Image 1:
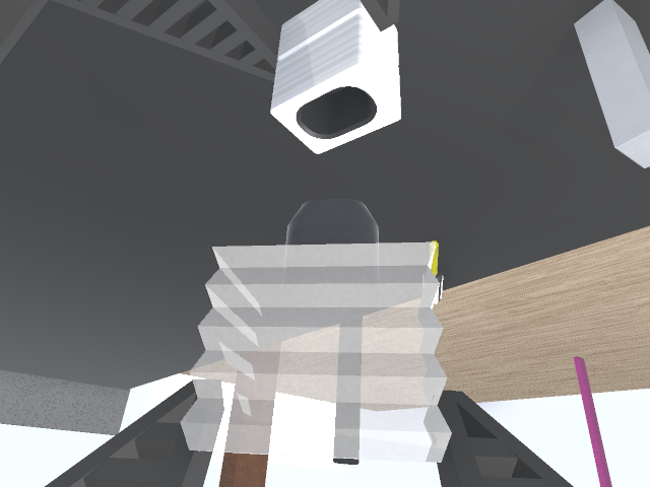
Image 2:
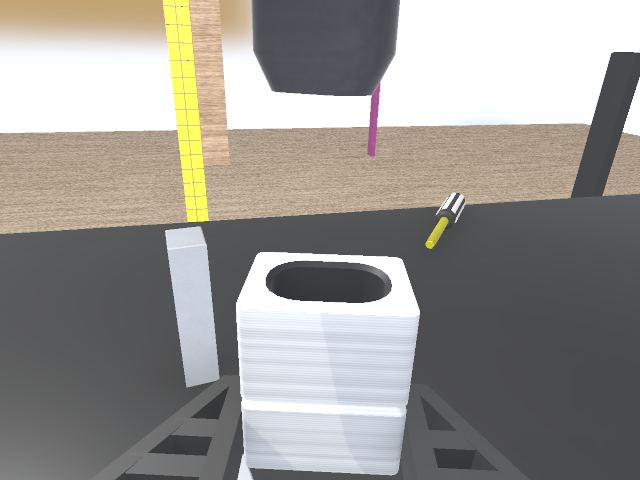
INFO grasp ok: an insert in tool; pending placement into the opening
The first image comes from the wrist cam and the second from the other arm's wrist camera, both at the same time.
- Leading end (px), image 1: (333, 210)
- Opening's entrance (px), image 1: (335, 114)
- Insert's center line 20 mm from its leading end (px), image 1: (330, 302)
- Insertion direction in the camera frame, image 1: [0.04, -0.89, 0.45]
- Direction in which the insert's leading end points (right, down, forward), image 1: [0.04, -0.89, 0.45]
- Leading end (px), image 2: (321, 92)
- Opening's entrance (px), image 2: (328, 279)
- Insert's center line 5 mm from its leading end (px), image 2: (322, 50)
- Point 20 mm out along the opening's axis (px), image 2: (333, 155)
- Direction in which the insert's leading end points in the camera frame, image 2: [-0.03, 0.92, 0.38]
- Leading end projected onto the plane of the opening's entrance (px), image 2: (316, 284)
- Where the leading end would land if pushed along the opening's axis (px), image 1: (338, 107)
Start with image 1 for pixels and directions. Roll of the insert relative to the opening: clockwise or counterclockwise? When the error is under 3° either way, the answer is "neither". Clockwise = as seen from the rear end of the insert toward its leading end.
Clockwise
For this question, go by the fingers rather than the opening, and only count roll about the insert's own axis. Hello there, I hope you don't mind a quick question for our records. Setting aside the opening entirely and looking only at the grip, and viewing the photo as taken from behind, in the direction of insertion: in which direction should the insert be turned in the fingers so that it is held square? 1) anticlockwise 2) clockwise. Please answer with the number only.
2
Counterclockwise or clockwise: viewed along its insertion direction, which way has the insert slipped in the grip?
It has slipped counterclockwise in the grip.
